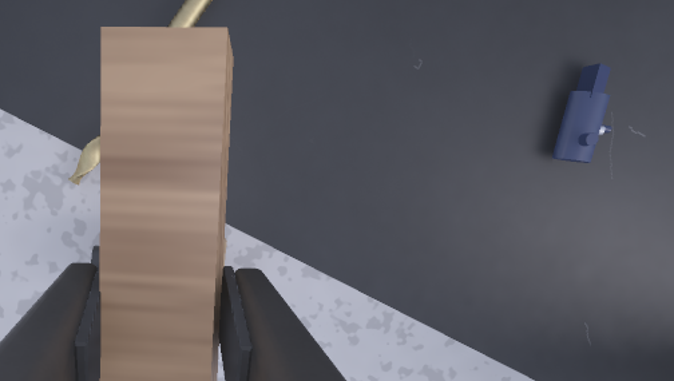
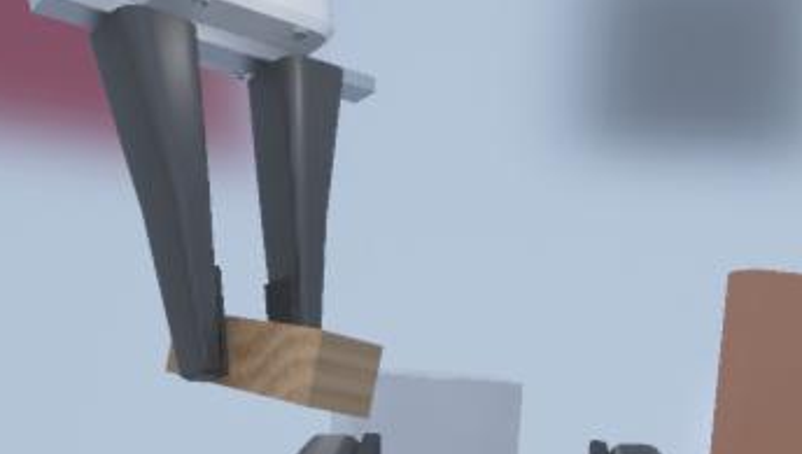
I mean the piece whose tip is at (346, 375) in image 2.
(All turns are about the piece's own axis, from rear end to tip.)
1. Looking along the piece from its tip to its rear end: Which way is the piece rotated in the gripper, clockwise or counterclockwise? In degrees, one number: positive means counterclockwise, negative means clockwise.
-9
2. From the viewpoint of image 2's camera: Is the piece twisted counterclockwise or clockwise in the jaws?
clockwise
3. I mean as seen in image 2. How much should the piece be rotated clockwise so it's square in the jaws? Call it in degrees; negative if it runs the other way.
-9
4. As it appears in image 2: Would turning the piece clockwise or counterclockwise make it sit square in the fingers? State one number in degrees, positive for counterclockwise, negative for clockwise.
9
